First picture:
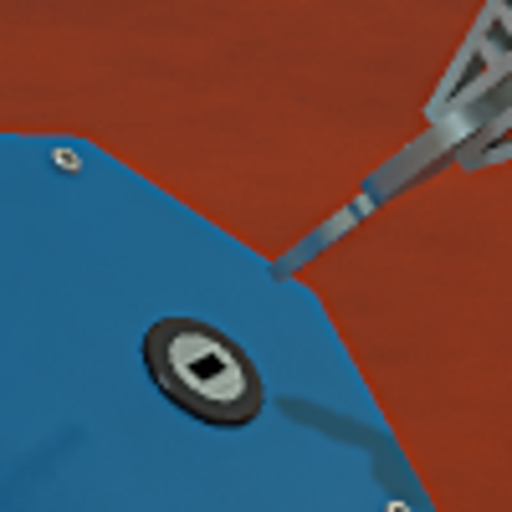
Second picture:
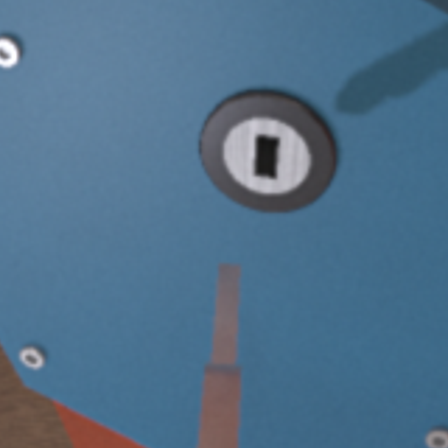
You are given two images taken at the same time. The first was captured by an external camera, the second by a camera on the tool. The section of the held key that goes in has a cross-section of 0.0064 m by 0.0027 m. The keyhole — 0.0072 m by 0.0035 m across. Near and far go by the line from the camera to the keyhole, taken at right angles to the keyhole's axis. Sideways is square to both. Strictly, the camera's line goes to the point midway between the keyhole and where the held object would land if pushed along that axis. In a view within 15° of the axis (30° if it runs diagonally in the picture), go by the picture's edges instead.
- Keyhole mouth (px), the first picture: [206, 367]
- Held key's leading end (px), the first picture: [275, 274]
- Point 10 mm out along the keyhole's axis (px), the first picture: [242, 323]
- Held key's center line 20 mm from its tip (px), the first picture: [367, 203]
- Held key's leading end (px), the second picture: [229, 269]
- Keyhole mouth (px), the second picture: [266, 156]
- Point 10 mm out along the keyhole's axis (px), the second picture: [251, 194]
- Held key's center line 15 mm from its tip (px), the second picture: [224, 350]
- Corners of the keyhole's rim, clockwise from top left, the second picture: [255, 133], [280, 137], [276, 179], [252, 175]
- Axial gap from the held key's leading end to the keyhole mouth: 22.4 mm
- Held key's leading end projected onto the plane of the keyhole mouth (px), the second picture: [264, 176]
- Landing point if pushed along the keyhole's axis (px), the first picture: [193, 373]

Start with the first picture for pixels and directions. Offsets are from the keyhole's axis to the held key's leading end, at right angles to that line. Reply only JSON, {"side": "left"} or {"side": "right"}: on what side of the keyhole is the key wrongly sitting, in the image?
{"side": "left"}

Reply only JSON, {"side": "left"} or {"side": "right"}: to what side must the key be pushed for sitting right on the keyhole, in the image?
{"side": "right"}

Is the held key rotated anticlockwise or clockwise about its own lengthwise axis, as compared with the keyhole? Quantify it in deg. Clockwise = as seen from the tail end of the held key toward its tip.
0.0°

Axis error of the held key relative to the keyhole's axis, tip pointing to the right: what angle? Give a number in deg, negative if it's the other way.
-10.5

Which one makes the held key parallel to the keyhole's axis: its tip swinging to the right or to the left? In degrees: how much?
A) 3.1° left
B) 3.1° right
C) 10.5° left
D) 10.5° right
D

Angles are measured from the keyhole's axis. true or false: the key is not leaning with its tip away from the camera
false

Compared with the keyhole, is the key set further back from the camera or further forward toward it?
Further forward

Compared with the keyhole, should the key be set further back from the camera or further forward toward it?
Further back
